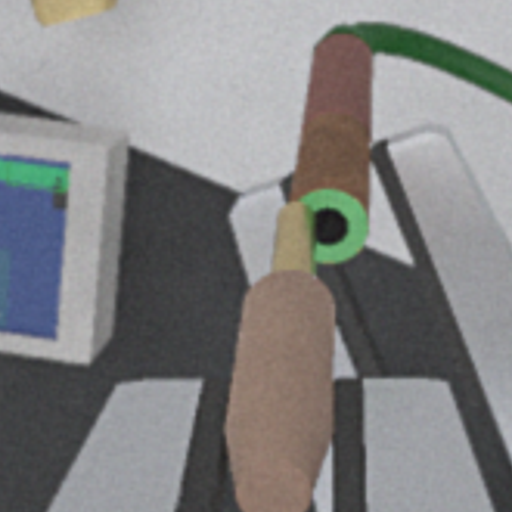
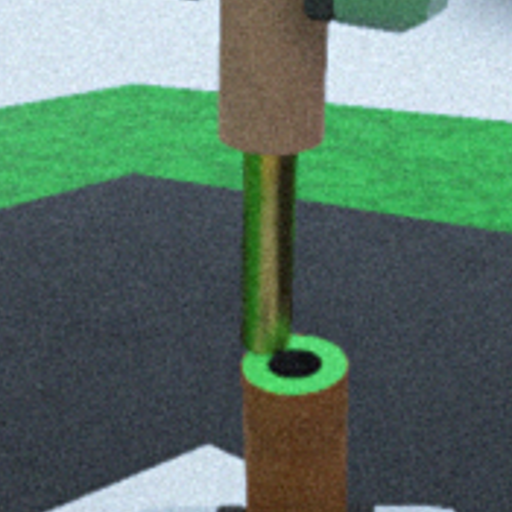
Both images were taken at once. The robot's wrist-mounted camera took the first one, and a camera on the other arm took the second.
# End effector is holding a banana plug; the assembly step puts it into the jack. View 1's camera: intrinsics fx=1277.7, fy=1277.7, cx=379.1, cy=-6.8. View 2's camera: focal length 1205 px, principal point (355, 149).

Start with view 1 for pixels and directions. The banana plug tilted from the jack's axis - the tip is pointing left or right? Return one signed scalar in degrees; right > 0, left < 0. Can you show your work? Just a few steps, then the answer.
Tip at (297, 217)
30 mm back along its center line: (282, 391)
If it were straight, that would be at (271, 403)
The difference has a component of 9.9 px right
At about 13.18 px/mm, that's 9.9 / 13.18 = 0.8 mm
Its tail end leans asin(0.8 / 30) = 2° that way, so its tip points left
Final answer: -2
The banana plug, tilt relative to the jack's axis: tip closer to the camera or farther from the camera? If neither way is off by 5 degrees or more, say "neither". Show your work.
If it were straight, the banana plug would be seen about 28° from end-on
It's seen about 26° from end-on
Its tail end leans 28 - 26 = 2° closer to the camera, so its tip points farther from the camera
Final answer: neither
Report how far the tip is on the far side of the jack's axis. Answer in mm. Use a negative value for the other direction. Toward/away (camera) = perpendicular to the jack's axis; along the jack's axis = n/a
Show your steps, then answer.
View 1: tip at (297, 217), jack at (327, 226)
View 2: tip at (265, 346), jack at (294, 364)
Let g be the gap along the axis, d the offset away from view 1's camera, and s the offset to the right in view 1
s ≈ -3.1 mm
In view 1 it looks -0.6 mm out along the axis: 0.47 g + 0.88 d + 0.02 s = -0.6
In view 2 it looks 1.4 mm out along the axis: 0.83 g - 0.47 d - 0.29 s = 1.4
Solving: g = 0.2 mm, d = -0.7 mm
Final answer: -0.7
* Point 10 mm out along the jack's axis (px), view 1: (323, 278)
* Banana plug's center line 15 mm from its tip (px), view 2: (270, 172)
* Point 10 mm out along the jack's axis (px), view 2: (293, 250)
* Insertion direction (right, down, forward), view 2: [-0.01, 0.92, 0.40]
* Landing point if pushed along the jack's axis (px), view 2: (265, 348)
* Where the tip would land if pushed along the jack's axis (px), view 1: (297, 216)
